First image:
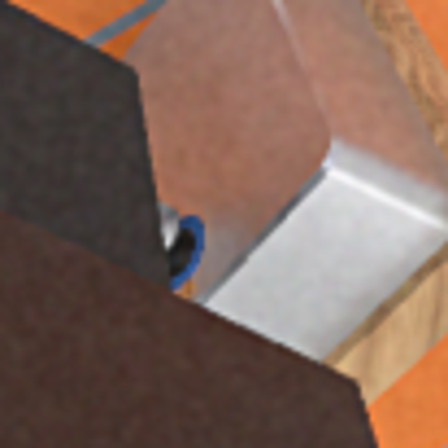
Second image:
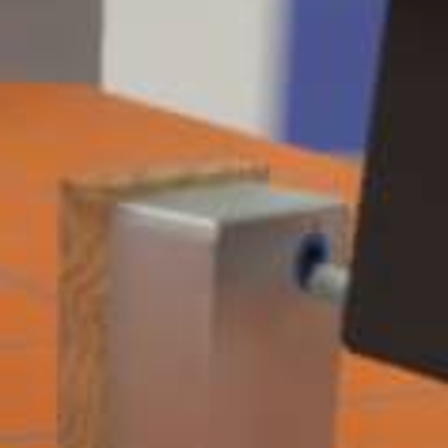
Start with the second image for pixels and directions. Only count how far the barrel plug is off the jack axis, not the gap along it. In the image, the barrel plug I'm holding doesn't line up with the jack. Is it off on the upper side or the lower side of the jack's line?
lower

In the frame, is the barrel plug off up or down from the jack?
down
